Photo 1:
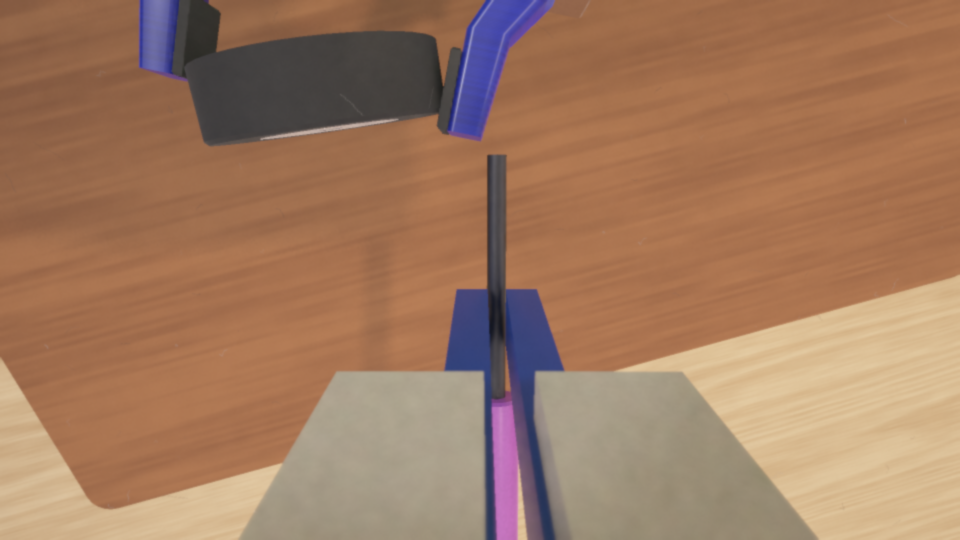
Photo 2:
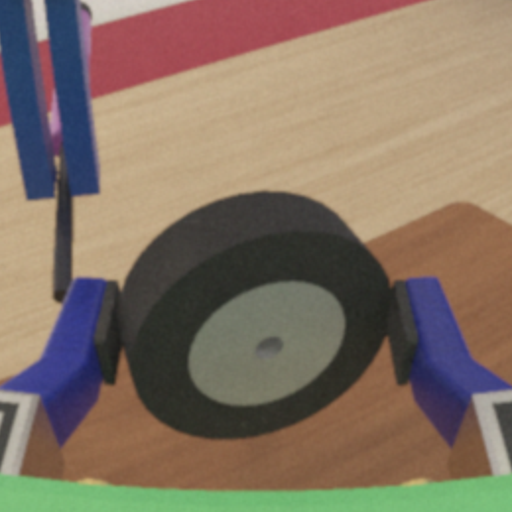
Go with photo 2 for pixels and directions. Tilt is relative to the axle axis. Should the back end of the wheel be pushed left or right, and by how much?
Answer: Left, 8°
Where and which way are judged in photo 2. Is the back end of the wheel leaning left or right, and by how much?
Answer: Right, 8°
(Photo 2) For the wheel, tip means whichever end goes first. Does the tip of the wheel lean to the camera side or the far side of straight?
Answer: It leans to the far side, by 8°.
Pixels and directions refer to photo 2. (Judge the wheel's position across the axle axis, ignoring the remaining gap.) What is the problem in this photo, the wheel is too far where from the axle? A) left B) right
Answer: B
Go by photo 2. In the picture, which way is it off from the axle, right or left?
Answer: right
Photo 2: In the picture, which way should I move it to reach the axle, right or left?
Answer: left
